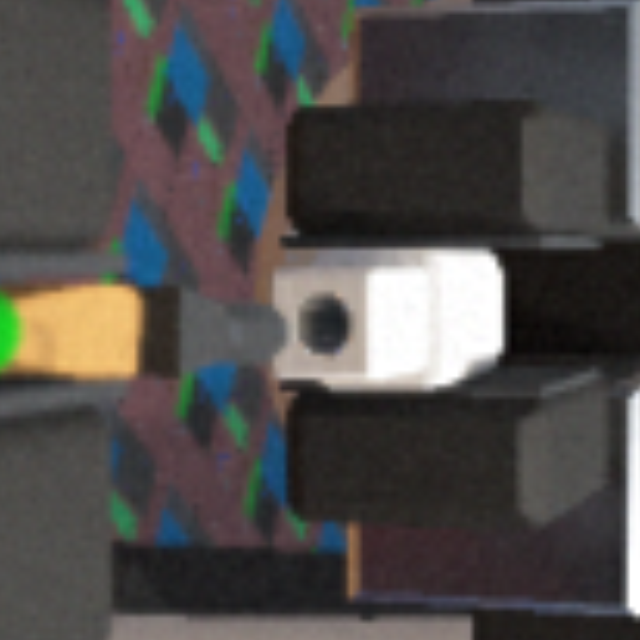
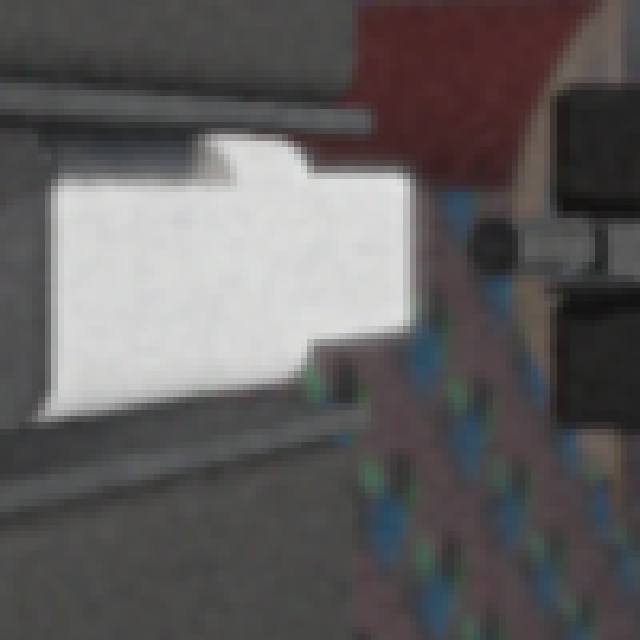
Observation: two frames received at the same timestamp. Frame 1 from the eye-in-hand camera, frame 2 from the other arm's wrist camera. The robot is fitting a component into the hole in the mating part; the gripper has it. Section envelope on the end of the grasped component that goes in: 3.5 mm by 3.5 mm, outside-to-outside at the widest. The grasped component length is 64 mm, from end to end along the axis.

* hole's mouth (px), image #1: x=321, y=324
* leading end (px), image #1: x=261, y=332
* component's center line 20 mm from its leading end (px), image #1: x=140, y=331
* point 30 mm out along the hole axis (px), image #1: x=175, y=341
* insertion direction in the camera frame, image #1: [0.35, -0.01, 0.94]
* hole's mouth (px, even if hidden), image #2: x=341, y=252
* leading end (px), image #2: x=494, y=246
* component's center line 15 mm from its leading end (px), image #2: x=573, y=250
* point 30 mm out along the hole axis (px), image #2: x=542, y=240
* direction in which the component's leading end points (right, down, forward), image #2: [-0.38, -0.04, -0.92]
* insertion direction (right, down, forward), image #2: [-0.40, 0.00, -0.92]
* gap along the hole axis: 18.1 mm
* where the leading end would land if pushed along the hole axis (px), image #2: x=365, y=254
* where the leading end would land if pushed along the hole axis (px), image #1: x=340, y=323
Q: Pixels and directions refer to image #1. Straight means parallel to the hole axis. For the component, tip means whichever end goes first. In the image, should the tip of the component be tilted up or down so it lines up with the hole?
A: up
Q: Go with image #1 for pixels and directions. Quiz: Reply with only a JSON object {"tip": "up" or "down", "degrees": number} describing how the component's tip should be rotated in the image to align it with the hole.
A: {"tip": "up", "degrees": 2}
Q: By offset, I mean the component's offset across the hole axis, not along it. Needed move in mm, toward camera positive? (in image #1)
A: -1.3 mm
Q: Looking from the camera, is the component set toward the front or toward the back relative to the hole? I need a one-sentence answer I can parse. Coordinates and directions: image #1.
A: It is set toward the front.
